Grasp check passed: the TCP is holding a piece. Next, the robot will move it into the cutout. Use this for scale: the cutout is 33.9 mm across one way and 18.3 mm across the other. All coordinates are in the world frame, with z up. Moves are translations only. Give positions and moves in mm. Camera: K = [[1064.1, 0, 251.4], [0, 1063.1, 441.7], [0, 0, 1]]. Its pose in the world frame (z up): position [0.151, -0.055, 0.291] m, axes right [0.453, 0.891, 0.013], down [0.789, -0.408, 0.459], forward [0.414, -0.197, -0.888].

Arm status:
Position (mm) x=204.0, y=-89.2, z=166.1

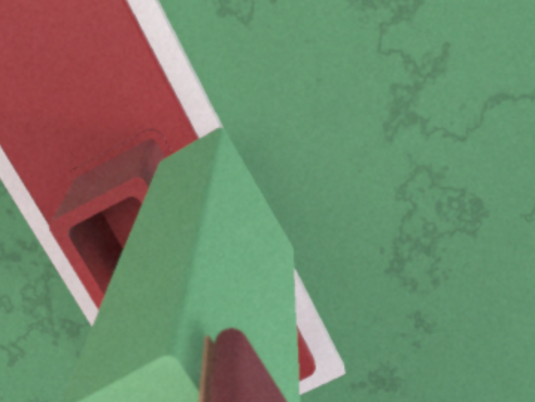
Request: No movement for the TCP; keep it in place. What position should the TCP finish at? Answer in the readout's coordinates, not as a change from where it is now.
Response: x=204.0, y=-89.2, z=166.1
